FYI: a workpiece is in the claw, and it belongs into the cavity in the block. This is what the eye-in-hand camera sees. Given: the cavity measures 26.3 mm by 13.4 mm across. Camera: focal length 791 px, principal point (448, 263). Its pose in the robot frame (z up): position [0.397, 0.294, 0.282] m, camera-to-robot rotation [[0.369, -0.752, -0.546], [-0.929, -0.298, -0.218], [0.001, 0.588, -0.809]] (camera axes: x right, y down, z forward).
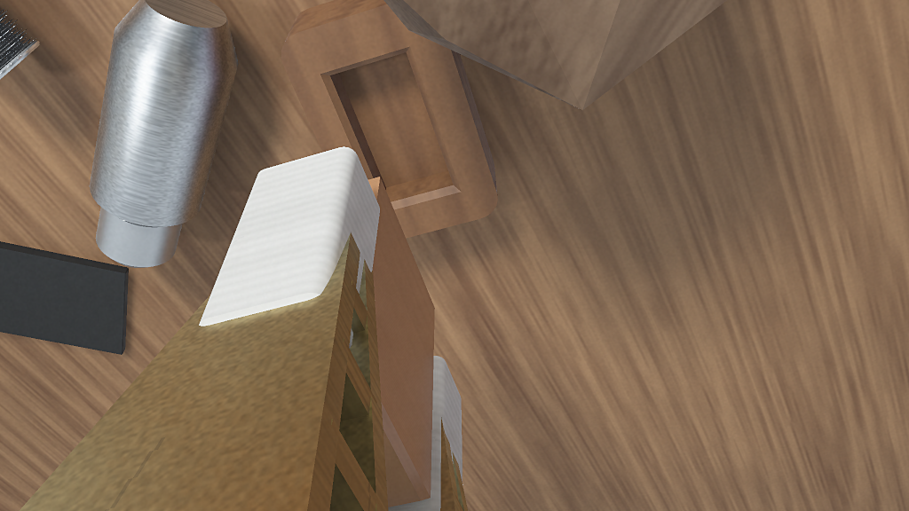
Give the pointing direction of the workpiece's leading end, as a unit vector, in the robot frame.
[0.00, 0.00, -1.00]
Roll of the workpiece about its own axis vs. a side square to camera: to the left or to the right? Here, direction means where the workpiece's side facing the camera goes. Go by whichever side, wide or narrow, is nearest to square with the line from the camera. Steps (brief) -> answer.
Across its leading end, its midline runs from (354, 256) to (403, 244)
Square to the camera, that would run from (352, 247) to (404, 253)
So it's rolled about 26° to the left
=> left
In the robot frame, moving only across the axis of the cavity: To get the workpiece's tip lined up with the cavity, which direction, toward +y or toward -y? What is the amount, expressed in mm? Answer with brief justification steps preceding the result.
Move to the right ≈ 0.2 mm, along [0.23, -0.97, 0.00]
Move further from the camera ≈ 4.3 mm, along [-0.97, -0.23, 0.00]
y: 0.2 × -0.97 + 4.3 × -0.23 = -1.2 mm
=> -y, 1.2 mm
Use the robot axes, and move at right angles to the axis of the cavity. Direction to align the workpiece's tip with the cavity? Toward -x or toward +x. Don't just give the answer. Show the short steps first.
Move to the right ≈ 0.2 mm, along [0.23, -0.97, 0.00]
Move further from the camera ≈ 4.3 mm, along [-0.97, -0.23, 0.00]
x: 0.2 × 0.23 + 4.3 × -0.97 = -4.1 mm
=> -x
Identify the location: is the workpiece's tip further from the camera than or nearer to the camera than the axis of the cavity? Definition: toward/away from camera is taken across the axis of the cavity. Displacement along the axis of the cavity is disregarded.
nearer
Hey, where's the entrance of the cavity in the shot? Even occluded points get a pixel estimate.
(394, 135)
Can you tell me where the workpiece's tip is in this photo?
(378, 250)
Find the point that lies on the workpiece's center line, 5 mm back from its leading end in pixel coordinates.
(375, 273)
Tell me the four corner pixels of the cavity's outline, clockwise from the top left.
(329, 78), (405, 54), (453, 188), (383, 207)
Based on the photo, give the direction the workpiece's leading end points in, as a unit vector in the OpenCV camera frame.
[0.00, -0.59, 0.81]
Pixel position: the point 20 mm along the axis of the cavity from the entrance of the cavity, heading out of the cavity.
(387, 195)
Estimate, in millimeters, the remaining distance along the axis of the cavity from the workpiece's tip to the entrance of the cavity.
40.7 mm
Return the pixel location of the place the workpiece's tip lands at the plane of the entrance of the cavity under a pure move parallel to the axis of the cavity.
(395, 113)
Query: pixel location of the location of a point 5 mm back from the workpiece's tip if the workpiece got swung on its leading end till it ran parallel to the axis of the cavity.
(375, 273)
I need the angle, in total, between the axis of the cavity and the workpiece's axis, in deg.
0°
